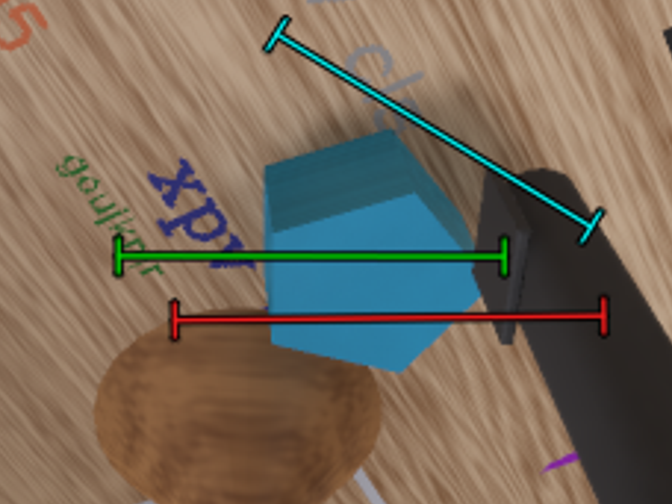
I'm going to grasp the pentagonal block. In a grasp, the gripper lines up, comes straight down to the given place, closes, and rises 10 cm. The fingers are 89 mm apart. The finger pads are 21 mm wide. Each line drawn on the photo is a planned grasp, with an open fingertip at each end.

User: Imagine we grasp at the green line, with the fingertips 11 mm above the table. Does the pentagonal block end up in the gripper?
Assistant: Yes
